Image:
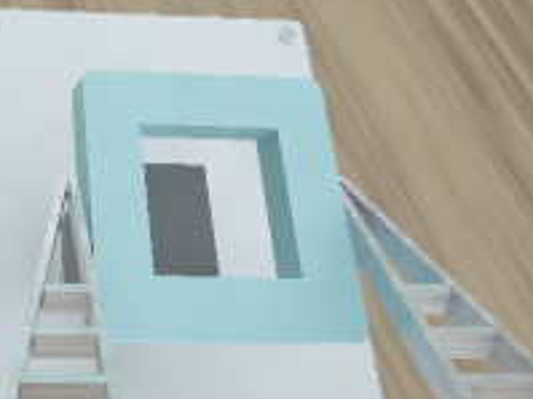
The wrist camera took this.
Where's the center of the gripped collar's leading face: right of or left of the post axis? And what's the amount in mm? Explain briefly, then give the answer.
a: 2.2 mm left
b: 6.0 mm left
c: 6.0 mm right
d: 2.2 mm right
Leading end at [199, 207], post at [158, 216]
Gap along the axis ≈ 6.5 mm
Pushed straight on, it lands at [188, 216]
Its miss has a component of 30.5 px right
Scale that way ≈ 5.05 px/mm
Offset = 30.5 / 5.05 = 6.0 mm
Final answer: c
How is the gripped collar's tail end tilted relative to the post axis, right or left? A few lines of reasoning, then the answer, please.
Leading end at [199, 207]
10 mm back along its center line: [220, 197]
If it were straight, that would be at [216, 193]
The difference has a component of 2.8 px right
At about 5.54 px/mm, that's 2.8 / 5.54 = 0.5 mm
Its tail end leans asin(0.5 / 10) = 3° that way, so its leading end points left
Final answer: right
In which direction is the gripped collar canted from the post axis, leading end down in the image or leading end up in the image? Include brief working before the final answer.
Leading end at [199, 207]
10 mm back along its center line: [220, 197]
If it were straight, that would be at [216, 193]
The difference has a component of 4.3 px down in the image
At about 5.71 px/mm, that's 4.3 / 5.71 = 0.8 mm
Its tail end leans asin(0.8 / 10) = 5° that way, so its leading end points up in the image
Final answer: up
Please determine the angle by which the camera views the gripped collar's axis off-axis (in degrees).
24°
